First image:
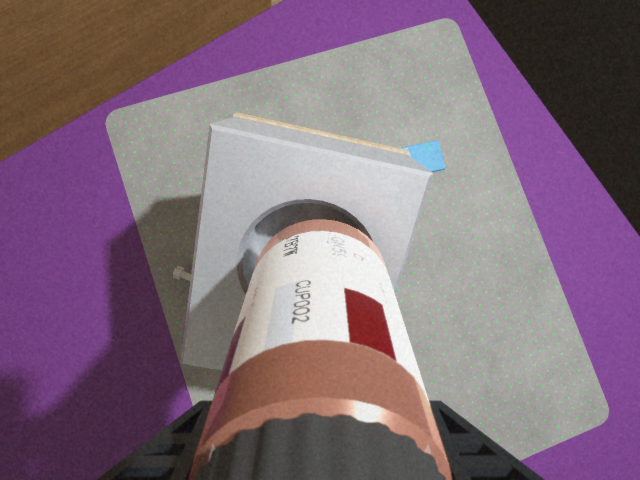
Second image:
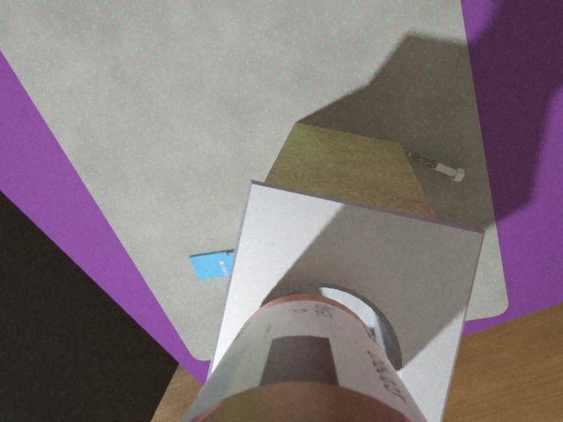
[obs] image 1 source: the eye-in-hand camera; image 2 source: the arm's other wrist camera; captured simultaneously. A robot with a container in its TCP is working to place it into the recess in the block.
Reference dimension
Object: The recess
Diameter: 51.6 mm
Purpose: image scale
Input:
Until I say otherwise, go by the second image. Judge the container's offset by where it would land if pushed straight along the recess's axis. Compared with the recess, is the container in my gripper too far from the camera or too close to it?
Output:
It's too close to the camera.

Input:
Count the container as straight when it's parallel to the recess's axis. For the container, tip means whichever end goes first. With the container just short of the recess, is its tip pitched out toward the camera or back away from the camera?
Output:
Back away from the camera

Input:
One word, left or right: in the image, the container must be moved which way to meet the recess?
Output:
right

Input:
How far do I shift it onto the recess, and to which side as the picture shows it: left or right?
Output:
5.2 mm to the right
